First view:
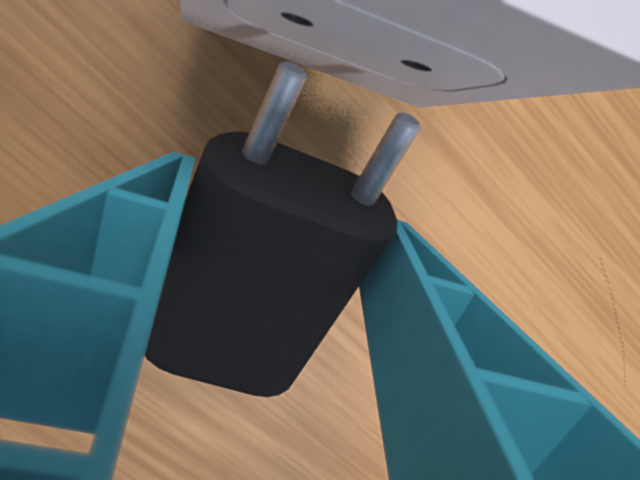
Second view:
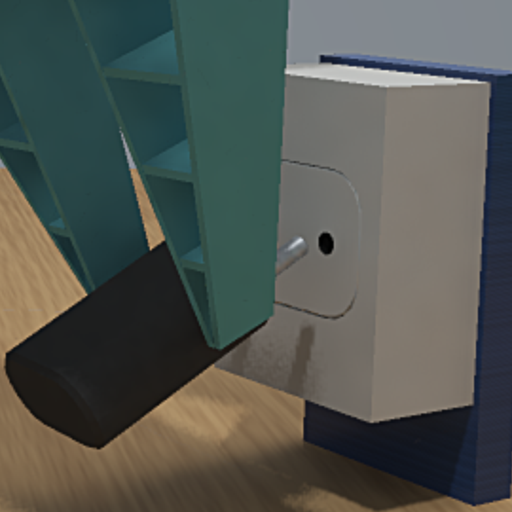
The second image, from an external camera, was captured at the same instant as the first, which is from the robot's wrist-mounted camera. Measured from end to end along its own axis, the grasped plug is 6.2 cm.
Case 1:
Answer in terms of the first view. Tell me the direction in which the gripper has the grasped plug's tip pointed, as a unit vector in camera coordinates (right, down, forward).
[0.42, -0.71, -0.56]

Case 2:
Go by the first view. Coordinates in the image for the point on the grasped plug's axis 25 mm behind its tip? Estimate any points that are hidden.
(287, 220)

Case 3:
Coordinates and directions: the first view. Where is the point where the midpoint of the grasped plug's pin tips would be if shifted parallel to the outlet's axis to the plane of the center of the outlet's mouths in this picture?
(369, 46)

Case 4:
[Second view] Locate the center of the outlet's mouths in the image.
(296, 236)

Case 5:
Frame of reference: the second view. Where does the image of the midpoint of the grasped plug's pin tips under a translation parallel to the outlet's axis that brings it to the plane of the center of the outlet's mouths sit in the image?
(300, 233)

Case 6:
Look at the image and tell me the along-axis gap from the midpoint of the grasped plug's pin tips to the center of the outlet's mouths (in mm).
7

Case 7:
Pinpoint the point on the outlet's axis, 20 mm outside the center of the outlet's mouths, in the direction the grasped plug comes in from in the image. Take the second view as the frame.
(222, 243)

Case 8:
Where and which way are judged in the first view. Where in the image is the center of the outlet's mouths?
(358, 43)

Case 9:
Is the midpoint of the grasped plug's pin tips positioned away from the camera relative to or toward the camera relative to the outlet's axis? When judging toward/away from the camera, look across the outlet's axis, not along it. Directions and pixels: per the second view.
Toward

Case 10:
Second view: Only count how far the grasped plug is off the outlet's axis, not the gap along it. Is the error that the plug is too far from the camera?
No

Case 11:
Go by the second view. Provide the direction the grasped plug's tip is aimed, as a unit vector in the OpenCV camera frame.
[0.78, -0.51, 0.36]

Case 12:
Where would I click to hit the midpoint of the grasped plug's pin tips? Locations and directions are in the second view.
(275, 236)

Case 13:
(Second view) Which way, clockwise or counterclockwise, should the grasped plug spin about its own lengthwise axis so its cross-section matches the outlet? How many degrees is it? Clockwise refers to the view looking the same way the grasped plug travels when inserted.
1° clockwise

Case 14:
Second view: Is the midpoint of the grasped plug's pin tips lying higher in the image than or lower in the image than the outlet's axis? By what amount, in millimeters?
0 mm

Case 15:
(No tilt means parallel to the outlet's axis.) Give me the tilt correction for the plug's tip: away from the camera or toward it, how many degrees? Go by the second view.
Away from the camera, 11°

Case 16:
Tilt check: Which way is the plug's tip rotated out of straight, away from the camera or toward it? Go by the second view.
The tip is rotated 11° toward the camera.

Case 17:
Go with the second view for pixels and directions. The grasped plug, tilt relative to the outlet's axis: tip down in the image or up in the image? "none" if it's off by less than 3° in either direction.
Up

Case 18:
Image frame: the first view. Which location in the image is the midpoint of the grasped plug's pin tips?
(354, 94)

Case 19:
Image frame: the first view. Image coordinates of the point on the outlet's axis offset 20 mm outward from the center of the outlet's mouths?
(317, 175)
